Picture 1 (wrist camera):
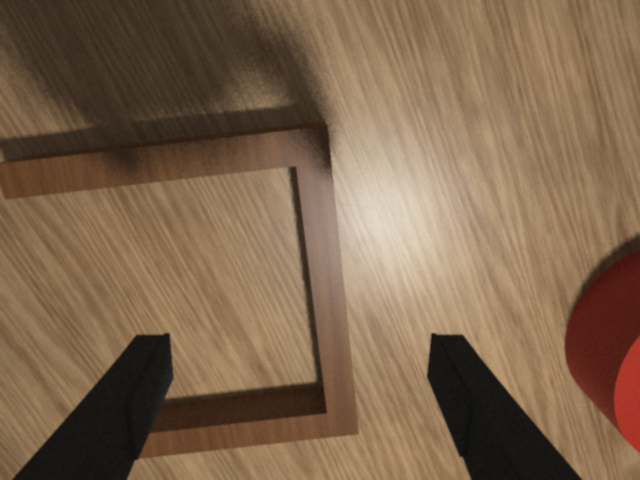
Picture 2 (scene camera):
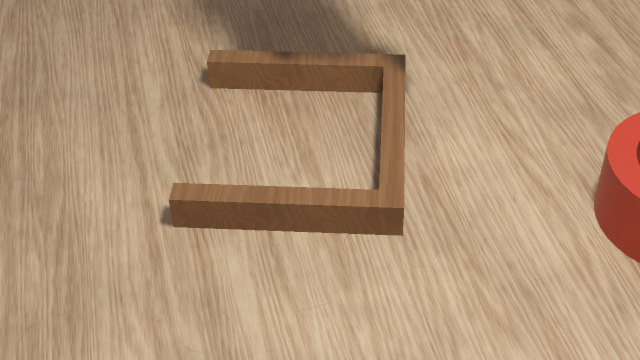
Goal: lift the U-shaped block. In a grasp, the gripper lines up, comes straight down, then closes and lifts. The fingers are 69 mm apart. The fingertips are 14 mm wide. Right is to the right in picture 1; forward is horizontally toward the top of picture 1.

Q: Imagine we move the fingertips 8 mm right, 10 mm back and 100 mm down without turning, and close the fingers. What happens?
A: The fingers miss it, and close on air.
